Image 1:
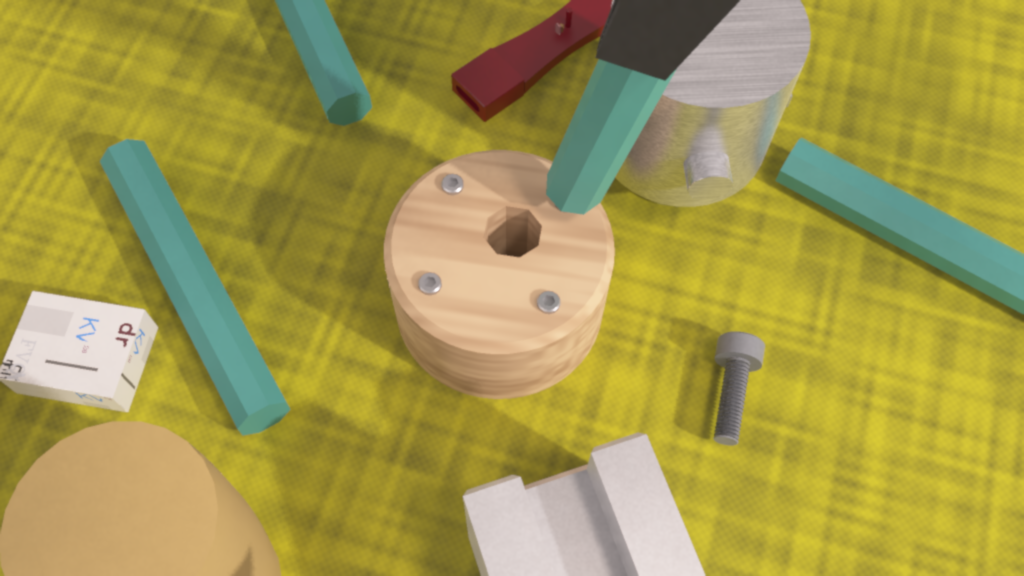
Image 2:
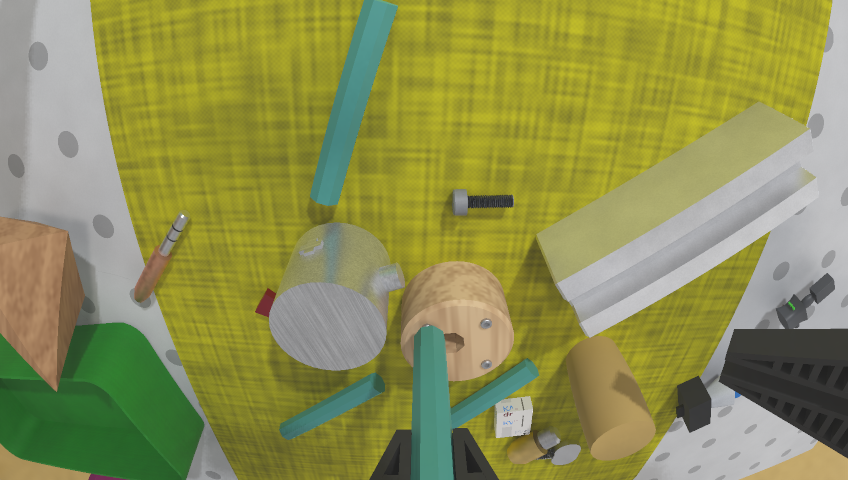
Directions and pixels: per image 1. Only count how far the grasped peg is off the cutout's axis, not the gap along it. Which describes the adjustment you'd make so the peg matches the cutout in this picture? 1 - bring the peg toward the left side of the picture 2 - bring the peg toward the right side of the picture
1

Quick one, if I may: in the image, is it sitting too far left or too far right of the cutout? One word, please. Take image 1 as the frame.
right

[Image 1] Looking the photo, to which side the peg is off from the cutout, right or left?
Right

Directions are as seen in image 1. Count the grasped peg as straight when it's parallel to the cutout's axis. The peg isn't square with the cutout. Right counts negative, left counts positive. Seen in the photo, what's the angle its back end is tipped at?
-11°

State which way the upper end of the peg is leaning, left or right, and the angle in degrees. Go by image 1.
Right, 11 degrees

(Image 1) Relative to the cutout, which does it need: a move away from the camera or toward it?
toward

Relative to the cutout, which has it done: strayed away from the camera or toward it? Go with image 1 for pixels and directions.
away
